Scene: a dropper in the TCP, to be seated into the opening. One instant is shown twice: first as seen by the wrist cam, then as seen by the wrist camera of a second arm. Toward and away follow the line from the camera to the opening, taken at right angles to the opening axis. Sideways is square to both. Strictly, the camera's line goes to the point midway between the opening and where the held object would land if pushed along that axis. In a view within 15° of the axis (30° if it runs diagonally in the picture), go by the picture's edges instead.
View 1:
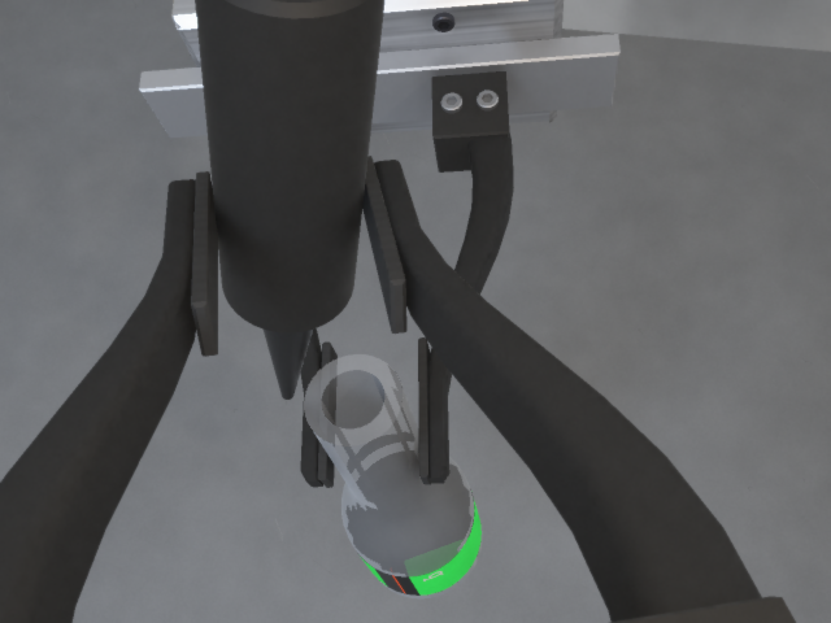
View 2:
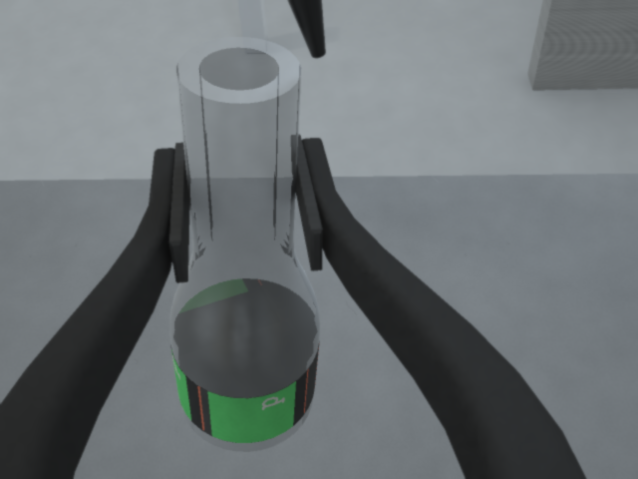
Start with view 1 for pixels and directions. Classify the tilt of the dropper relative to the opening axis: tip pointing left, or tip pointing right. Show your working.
Tip at (287, 394)
50 mm back along its center line: (289, 213)
If it were straight, that would be at (185, 235)
The difference has a component of 100.7 px right
At about 7.46 px/mm, that's 100.7 / 7.46 = 13.5 mm
Its back end leans asin(13.5 / 50) = 16° that way, so its tip points left
Answer: left
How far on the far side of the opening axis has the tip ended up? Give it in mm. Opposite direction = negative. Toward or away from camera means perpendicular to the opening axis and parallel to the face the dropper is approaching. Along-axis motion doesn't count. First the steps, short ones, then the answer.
View 1: tip at (287, 394), opening at (353, 398)
View 2: tip at (318, 53), opening at (239, 68)
Let g be the gap along the axis, d the offset away from view 1's camera, and s the offset to the right in view 1
s ≈ -9.8 mm
In view 1 it looks 6.1 mm out along the axis: 0.47 g + 0.88 d + 0.06 s = 6.1
In view 2 it looks 2.1 mm out along the axis: 0.86 g - 0.44 d - 0.28 s = 2.1
Solving: g = 2.5 mm, d = 6.3 mm
Answer: 6.3
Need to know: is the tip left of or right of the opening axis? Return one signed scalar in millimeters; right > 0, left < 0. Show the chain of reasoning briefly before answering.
Tip at (287, 394), opening at (353, 398)
Gap along the axis ≈ 2.5 mm
Pushed straight in, it lands at (291, 400)
Its miss has a component of 54.1 px left
Scale that way ≈ 5.53 px/mm
Offset = 54.1 / 5.53 = 9.8 mm
Answer: -9.8
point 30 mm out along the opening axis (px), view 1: (311, 316)
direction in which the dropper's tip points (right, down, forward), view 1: [-0.11, 0.57, 0.81]
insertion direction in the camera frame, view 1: [0.16, 0.51, 0.85]
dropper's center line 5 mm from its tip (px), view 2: (311, 24)
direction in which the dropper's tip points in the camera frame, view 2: [0.21, 0.61, 0.76]
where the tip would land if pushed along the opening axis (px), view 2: (317, 68)
